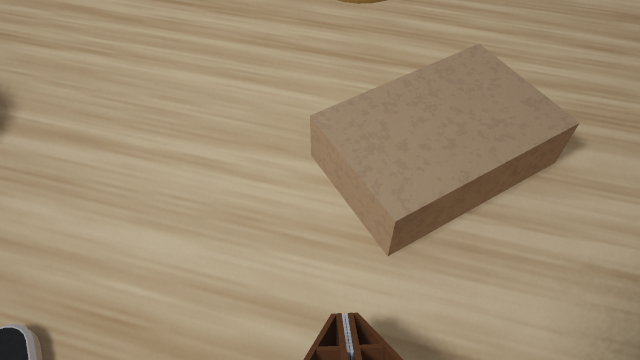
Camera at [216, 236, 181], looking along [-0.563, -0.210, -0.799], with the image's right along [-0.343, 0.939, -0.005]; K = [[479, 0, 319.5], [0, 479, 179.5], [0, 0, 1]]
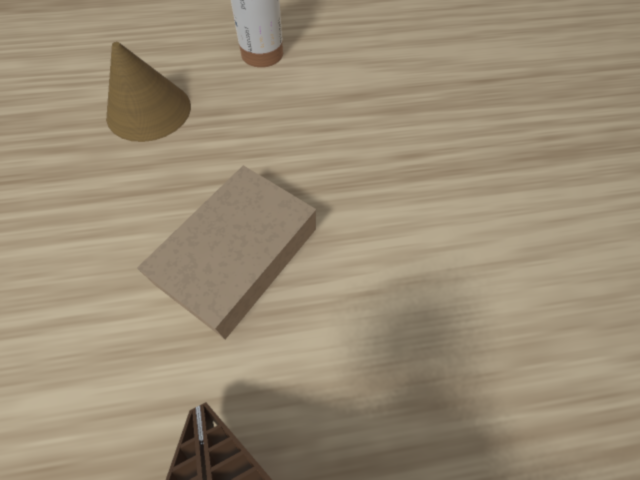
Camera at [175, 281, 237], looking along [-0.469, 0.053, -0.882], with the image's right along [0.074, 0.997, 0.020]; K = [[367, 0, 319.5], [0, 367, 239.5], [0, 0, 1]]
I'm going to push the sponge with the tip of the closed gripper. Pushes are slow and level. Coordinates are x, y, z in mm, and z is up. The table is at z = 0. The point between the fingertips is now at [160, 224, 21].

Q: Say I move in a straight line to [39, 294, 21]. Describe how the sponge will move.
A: It slides along with almost no turn.
